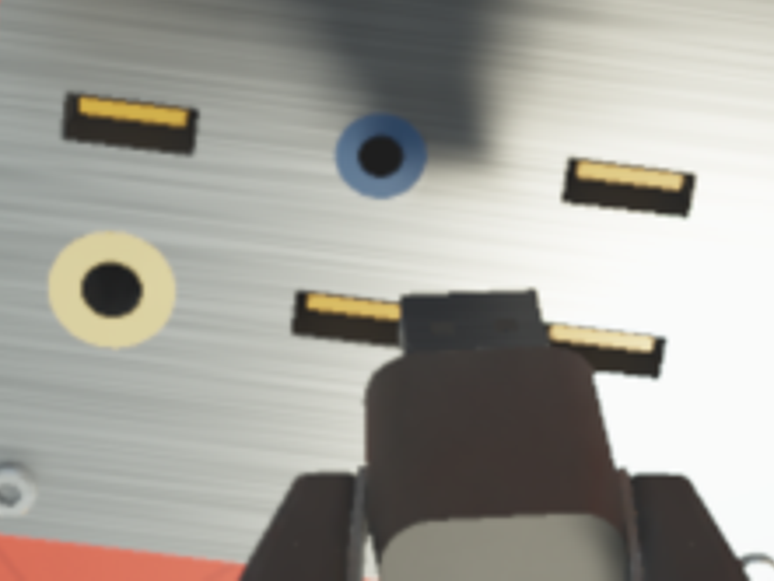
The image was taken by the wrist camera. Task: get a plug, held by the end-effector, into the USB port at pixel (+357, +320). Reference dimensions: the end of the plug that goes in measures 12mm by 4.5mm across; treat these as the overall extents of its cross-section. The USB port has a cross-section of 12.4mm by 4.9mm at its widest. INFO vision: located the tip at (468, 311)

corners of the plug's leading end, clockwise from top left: (399, 291), (538, 285), (537, 331), (399, 337)
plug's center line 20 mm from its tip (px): (489, 461)
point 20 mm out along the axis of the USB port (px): (344, 445)
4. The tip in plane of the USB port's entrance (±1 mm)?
no
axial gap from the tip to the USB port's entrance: 12 mm
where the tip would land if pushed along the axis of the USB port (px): (468, 243)
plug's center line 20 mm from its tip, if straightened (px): (470, 448)
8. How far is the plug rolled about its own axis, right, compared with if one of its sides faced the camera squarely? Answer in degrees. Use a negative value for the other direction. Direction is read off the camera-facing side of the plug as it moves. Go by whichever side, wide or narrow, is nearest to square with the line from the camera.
7
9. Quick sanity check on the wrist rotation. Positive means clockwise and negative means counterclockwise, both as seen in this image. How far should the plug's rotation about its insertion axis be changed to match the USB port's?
8°
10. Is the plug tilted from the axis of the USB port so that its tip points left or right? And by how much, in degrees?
4 degrees left
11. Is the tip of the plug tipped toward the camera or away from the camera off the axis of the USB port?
toward
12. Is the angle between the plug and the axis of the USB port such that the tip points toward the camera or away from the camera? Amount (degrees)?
3 degrees toward
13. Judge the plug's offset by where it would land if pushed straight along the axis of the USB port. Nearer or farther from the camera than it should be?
nearer
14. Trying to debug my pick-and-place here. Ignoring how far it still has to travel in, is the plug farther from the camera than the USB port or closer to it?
Closer
